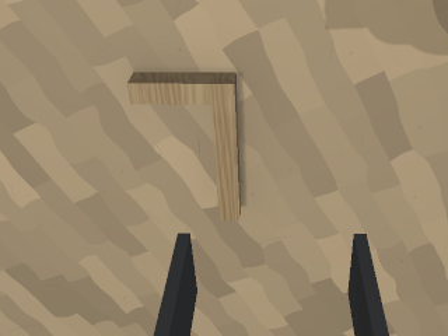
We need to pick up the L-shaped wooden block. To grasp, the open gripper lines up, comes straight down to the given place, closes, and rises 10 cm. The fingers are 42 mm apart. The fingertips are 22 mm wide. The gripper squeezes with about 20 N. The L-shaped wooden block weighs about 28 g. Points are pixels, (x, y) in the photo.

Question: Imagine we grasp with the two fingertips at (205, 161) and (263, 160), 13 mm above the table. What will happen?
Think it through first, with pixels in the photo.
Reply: Way in: clear.
The fingers overlap it by 4 mm from their tips.
Width at the pads: 16 mm
Once gripped, the pads press on it head-on.
Weight: about 28 g
Center of mass: (210, 132), 25 mm horizontally from the middle of where it's gripped
The pads can hold that.
Answer: It's held firmly, and lifts cleanly.
